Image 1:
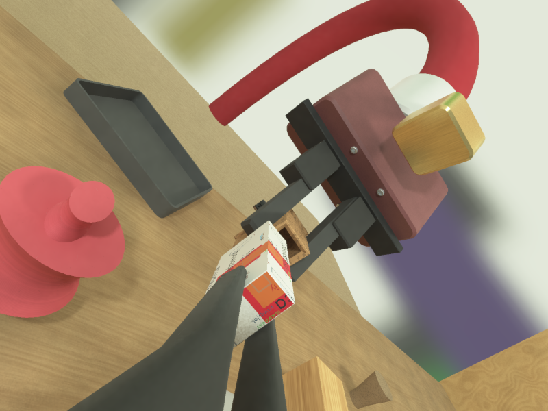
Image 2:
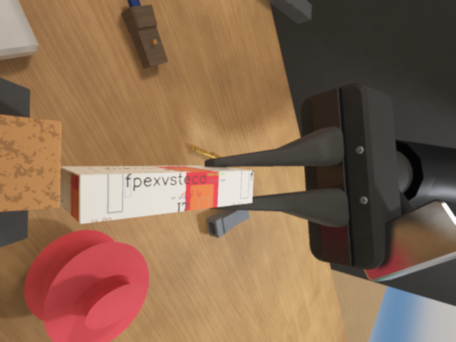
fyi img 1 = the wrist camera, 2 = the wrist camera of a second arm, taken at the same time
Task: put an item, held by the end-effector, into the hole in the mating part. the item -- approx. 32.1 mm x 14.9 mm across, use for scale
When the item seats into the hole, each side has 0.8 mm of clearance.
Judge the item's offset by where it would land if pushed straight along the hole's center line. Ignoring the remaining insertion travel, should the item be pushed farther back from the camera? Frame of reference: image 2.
No.

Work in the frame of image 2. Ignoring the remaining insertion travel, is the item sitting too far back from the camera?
Yes.

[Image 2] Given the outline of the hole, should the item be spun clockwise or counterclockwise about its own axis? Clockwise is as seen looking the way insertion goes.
Clockwise

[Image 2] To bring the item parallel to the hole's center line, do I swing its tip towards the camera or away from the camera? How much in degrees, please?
Towards, 1°

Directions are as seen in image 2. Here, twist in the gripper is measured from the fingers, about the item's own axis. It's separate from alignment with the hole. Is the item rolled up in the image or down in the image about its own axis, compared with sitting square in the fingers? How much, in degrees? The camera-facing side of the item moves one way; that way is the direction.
Down, 9°

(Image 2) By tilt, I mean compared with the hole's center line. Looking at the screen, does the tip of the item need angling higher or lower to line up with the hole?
Higher

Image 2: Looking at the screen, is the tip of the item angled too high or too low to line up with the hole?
Too low
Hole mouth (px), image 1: [267, 256]
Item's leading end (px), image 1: [253, 248]
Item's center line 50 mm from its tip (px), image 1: [247, 287]
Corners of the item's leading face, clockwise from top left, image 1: [221, 256], [268, 220], [286, 241], [239, 277]
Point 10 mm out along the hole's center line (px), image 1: [266, 262]
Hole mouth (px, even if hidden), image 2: [47, 164]
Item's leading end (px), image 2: [68, 191]
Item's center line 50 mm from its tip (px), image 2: [191, 184]
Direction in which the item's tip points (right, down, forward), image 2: [-0.77, 0.02, -0.64]
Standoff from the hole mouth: 6.7 mm
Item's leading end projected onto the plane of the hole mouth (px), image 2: [45, 192]
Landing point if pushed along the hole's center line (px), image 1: [254, 245]
